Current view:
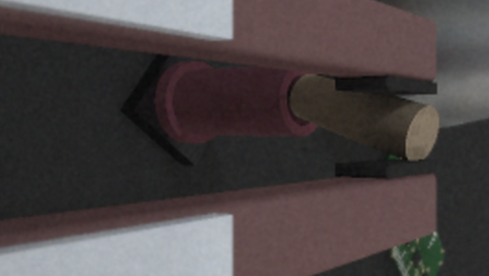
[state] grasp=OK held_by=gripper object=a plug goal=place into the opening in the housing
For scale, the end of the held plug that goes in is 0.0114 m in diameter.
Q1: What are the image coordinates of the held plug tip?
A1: [305, 95]
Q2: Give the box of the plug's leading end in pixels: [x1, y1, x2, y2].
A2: [289, 73, 321, 117]
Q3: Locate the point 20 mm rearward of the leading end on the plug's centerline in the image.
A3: [378, 120]
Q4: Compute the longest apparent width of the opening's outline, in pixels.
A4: 51
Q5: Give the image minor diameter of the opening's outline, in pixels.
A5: 31
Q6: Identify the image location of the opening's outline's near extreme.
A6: [286, 100]
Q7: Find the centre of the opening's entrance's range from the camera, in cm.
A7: 15.6 cm
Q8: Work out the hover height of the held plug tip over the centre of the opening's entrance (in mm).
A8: 5
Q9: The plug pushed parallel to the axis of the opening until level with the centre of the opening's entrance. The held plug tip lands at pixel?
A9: [286, 96]
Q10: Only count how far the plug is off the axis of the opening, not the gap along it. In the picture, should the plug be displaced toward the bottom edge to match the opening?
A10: Yes
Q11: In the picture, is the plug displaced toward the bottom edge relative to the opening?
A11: No
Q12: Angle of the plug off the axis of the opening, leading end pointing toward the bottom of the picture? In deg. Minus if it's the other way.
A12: -15.7
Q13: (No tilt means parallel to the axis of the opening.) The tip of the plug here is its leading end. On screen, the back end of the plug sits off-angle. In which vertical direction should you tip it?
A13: Up
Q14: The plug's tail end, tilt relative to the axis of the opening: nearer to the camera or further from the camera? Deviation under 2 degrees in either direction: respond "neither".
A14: Nearer
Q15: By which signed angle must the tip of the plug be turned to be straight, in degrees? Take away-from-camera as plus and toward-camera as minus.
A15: -4.7°
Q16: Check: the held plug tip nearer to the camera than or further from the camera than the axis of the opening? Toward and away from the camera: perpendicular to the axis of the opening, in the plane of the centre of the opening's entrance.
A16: Nearer
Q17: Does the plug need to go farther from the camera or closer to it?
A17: Farther from the camera, by 6 mm.
